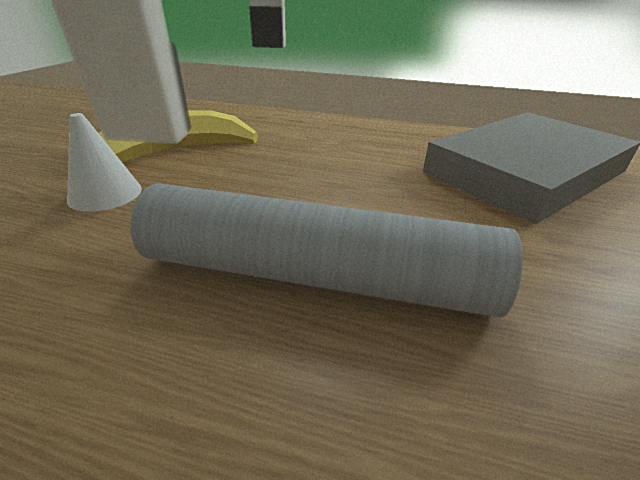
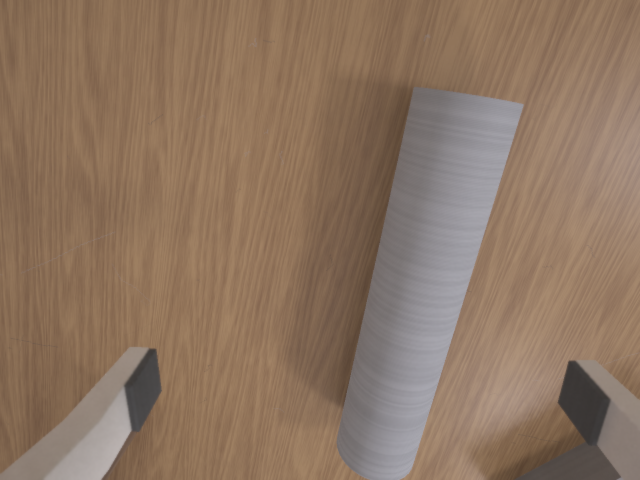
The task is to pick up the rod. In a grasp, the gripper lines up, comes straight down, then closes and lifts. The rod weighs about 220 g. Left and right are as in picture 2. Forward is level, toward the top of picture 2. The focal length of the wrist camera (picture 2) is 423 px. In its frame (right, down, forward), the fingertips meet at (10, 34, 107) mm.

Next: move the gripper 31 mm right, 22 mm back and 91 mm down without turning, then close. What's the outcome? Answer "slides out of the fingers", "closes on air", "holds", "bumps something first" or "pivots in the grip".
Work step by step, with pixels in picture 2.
Open fingertips: (303, 288) and (519, 294)
Their height above the table: 17 mm
Way in: clear.
The fingers overlap it by 25 mm from their tips.
Width at the pads: 43 mm
Once gripped, the pads press on it about 5° from head-on.
Weight: about 220 g
Center of mass: (413, 299), 2 mm horizontally from the middle of where it's gripped
The pads can hold that.
Answer: holds
